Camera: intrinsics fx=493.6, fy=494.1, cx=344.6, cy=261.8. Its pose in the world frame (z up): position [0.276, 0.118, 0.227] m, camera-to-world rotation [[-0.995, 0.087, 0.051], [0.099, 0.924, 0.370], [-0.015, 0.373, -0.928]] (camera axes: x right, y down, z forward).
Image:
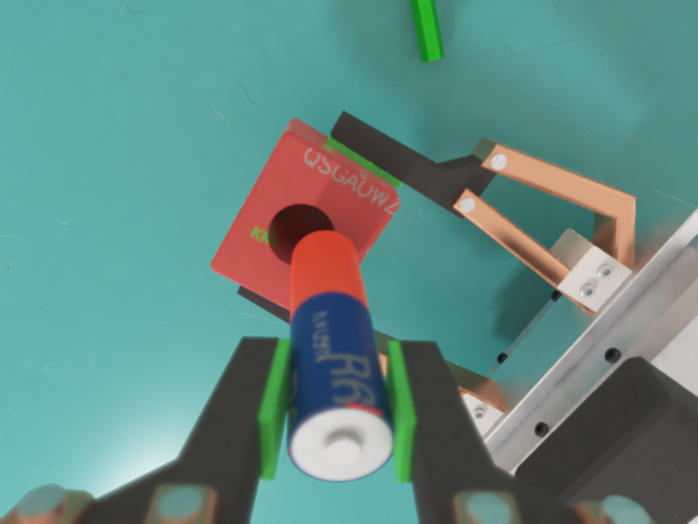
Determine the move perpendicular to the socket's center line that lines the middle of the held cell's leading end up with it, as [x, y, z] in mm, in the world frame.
[6.0, -5.9, 0.4]
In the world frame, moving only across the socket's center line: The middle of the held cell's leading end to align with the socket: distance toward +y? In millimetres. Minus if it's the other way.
-5.9
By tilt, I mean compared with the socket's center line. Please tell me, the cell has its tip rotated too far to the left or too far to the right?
Too far to the left.
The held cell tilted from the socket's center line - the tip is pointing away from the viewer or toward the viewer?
Toward
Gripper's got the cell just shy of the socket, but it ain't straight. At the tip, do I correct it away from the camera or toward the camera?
Away
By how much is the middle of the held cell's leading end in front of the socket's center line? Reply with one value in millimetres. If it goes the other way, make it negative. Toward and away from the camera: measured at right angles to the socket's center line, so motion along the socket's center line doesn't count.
-4.7
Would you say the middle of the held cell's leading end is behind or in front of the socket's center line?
Behind
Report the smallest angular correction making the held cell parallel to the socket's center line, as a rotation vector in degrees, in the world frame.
[6, 2, 0]
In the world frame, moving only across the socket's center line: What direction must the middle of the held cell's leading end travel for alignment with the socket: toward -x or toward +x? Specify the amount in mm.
+x, 6.0 mm
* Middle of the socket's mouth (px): (301, 236)
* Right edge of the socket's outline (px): (335, 238)
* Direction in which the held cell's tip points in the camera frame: [-0.08, -0.47, 0.88]
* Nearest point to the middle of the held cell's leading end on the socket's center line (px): (300, 242)
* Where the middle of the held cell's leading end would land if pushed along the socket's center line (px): (324, 253)
